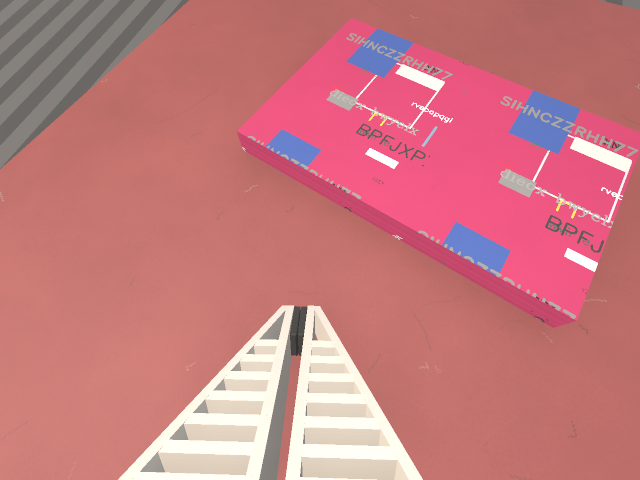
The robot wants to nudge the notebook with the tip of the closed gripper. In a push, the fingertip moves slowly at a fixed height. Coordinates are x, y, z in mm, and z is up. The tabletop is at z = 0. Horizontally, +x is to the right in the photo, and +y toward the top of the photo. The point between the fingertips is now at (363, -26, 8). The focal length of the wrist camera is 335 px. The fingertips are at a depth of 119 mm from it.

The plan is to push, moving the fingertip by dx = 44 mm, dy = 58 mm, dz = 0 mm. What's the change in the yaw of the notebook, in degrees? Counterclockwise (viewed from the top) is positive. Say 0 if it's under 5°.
0

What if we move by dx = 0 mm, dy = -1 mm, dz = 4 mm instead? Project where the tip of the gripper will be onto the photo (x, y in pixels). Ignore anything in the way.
(300, 317)

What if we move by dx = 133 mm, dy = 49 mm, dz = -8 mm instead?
(612, 205)

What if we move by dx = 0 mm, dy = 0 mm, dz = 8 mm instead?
(299, 311)
